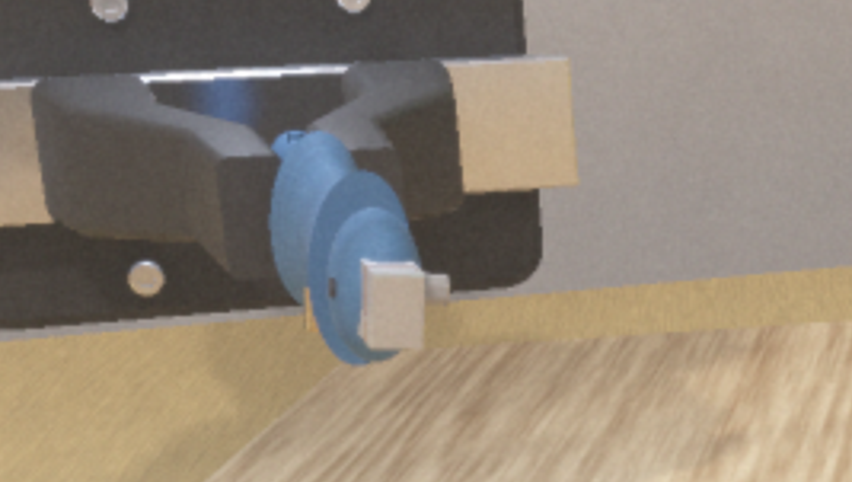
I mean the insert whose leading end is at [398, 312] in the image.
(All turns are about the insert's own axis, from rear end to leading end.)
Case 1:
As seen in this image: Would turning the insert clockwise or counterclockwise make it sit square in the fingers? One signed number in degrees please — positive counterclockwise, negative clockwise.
7
